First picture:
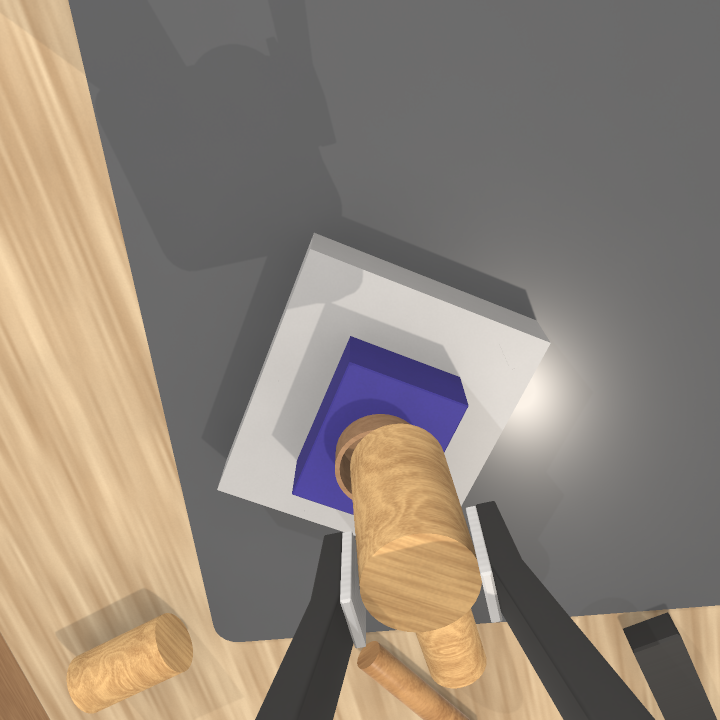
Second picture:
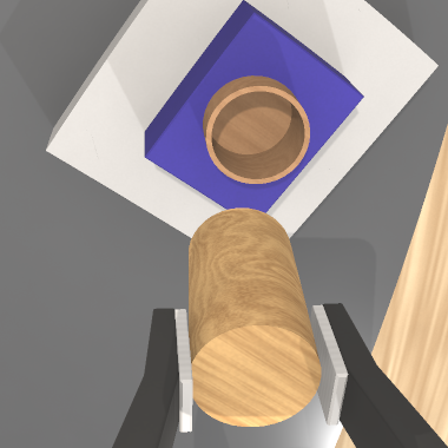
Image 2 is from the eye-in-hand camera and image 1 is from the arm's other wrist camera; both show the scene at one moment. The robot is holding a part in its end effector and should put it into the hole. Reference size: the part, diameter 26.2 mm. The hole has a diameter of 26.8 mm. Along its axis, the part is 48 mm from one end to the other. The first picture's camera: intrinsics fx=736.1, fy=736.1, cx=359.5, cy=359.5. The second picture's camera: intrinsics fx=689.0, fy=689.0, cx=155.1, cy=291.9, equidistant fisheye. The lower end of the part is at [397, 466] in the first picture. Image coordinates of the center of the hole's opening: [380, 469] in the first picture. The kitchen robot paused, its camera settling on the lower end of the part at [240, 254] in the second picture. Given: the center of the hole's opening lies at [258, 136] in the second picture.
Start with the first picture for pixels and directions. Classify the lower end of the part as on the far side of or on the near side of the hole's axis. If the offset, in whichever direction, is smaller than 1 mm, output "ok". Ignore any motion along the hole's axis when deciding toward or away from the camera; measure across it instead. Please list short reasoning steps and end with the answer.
The first picture: tip at [397, 466], hole at [380, 469]
The second picture: tip at [240, 254], hole at [258, 136]
Let g be the gap along the axis, d the offset away from the first picture's camera, and s the offset to the right in the first picture
s ≈ 5.1 mm
In the first picture it looks -0.8 mm out along the axis: 0.53 g + 0.85 d - 0.02 s = -0.8
In the second picture it looks 25.6 mm out along the axis: 0.38 g - 0.77 d - 0.52 s = 25.6
Solving: g = 32.1 mm, d = -20.8 mm
So: near side
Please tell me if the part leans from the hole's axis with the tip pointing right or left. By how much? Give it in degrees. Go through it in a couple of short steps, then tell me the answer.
Tip at [397, 466]
30 mm back along its center line: [410, 532]
If it were straight, that would be at [403, 533]
The difference has a component of 7.0 px right
At about 4.24 px/mm, that's 7.0 / 4.24 = 1.7 mm
Its back end leans asin(1.7 / 30) = 3° that way, so its tip points left
So: 3 degrees left
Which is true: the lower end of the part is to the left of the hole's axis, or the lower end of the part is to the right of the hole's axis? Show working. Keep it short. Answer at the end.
Tip at [397, 466], hole at [380, 469]
Gap along the axis ≈ 32.0 mm
Pushed straight in, it lands at [393, 411]
Its miss has a component of 16.1 px right
Scale that way ≈ 3.13 px/mm
Offset = 16.1 / 3.13 = 5.1 mm
So: right
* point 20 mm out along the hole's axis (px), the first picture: [382, 505]
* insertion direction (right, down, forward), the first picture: [0.00, -0.40, 0.92]
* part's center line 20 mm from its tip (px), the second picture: [245, 298]
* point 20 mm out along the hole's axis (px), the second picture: [270, 163]
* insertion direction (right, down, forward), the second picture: [-0.02, -0.55, 0.83]
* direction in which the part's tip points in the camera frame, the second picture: [0.04, -0.55, 0.83]
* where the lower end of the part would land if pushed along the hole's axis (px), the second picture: [226, 199]
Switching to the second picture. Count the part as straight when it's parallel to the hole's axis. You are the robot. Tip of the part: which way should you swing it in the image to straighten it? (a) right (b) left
b
